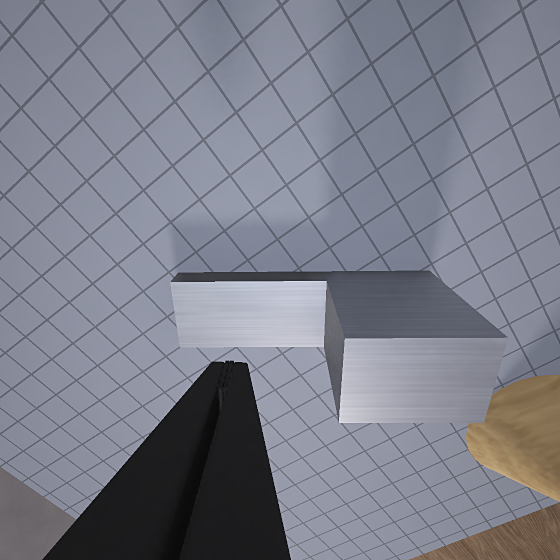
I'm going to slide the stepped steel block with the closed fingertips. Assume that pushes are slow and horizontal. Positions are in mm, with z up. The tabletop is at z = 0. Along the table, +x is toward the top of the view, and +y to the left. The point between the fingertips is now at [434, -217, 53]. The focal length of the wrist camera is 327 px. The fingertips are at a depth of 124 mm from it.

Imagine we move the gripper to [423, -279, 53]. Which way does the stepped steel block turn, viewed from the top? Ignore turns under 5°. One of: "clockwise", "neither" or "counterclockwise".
counterclockwise

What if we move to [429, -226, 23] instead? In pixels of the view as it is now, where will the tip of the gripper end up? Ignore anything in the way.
[260, 344]

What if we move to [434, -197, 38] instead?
[187, 353]

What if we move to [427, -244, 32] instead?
[299, 361]

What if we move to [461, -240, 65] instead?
[291, 332]

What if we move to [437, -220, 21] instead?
[245, 329]

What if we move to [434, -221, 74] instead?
[231, 420]

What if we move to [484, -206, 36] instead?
[198, 239]
